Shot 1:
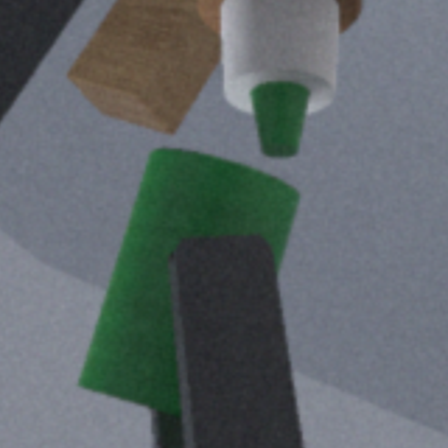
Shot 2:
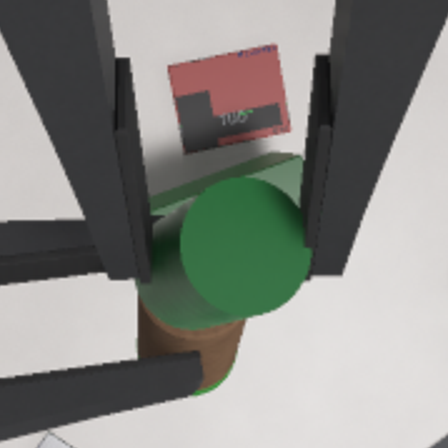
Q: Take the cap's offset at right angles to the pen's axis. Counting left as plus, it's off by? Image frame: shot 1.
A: 6.6 mm
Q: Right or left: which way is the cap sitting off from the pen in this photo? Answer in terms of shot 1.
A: left
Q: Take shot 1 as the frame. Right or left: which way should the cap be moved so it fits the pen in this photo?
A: right
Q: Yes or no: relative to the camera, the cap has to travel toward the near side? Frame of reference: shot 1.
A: No
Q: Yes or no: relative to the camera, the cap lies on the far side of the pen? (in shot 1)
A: No
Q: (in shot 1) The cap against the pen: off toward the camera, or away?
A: toward the camera
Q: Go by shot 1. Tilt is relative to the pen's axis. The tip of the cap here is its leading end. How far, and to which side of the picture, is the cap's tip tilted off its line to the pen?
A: 15° to the right
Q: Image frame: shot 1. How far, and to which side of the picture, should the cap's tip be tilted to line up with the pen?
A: 15° to the left
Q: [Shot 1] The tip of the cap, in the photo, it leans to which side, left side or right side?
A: right
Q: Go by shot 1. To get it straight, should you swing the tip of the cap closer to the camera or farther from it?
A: farther
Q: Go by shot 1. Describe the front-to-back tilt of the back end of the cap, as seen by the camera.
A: Leaning away from the camera
